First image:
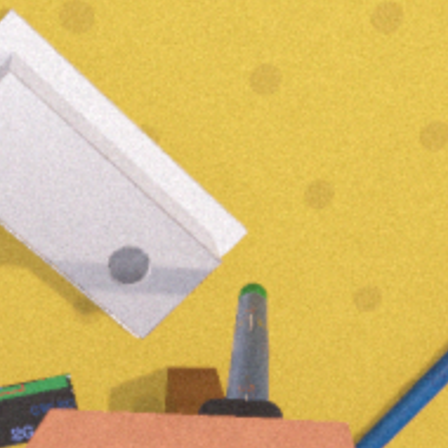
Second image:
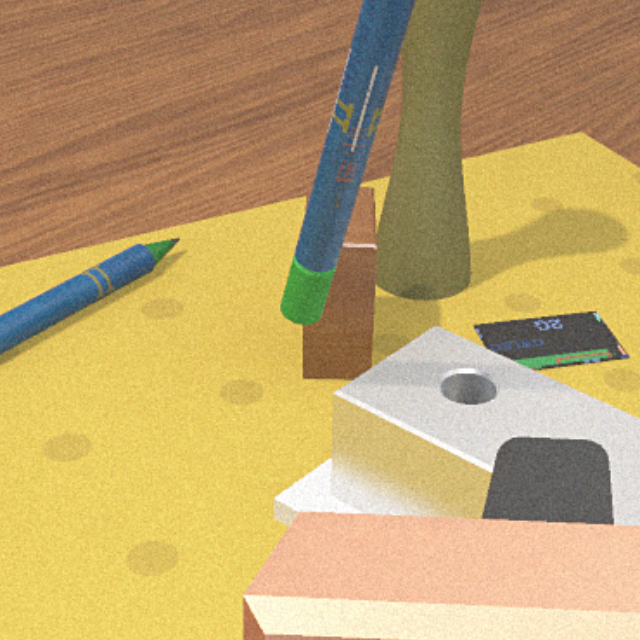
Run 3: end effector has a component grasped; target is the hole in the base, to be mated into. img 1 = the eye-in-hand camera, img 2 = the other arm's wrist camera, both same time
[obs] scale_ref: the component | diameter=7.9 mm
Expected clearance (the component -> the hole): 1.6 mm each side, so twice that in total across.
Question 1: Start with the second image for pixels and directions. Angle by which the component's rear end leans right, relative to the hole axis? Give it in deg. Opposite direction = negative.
12
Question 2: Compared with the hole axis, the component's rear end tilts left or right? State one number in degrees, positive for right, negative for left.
12
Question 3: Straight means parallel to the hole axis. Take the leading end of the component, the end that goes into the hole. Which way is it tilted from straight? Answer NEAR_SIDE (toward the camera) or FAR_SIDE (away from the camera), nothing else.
FAR_SIDE
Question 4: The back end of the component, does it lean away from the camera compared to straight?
No
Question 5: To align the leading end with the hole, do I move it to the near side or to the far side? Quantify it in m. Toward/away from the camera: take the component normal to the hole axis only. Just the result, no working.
Far side, 0.0002 m
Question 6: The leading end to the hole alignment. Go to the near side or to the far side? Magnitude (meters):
Far side, 0.0002 m
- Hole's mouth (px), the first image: [129, 266]
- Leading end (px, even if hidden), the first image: [253, 296]
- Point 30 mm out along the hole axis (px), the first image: [135, 308]
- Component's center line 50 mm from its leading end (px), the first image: [250, 338]
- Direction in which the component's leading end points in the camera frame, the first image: [0.01, -0.18, 0.98]
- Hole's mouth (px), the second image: [468, 386]
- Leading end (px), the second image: [300, 313]
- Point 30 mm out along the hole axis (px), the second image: [481, 254]
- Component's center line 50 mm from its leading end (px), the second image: [361, 99]
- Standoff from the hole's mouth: 0.0149 m
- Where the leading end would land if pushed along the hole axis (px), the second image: [299, 378]
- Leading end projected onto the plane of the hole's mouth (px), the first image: [244, 276]
